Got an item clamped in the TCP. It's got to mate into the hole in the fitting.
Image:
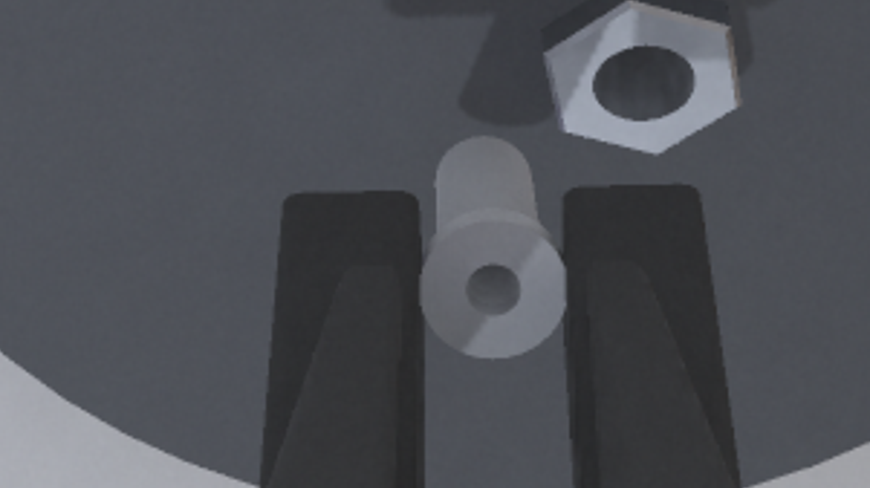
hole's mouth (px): (643, 83)
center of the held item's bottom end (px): (483, 181)
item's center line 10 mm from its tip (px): (488, 236)
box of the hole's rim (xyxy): [592, 45, 695, 120]
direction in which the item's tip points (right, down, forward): [0.01, -0.25, 0.97]
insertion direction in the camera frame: [0.02, -0.63, 0.77]
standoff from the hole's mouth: 1.5 mm
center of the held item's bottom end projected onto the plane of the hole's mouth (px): (483, 165)

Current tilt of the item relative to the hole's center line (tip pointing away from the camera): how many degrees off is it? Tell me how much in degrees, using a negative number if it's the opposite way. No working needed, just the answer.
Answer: +25

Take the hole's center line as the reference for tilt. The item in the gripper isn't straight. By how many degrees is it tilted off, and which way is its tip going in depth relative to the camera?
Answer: 25°, tip away from the camera

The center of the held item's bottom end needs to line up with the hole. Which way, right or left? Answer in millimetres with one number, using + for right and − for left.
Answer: +11.2

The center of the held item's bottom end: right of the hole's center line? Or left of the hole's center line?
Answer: left

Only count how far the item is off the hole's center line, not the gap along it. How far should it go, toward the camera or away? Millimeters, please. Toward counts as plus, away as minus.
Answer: +6.7 mm

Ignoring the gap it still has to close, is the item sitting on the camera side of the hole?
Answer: No
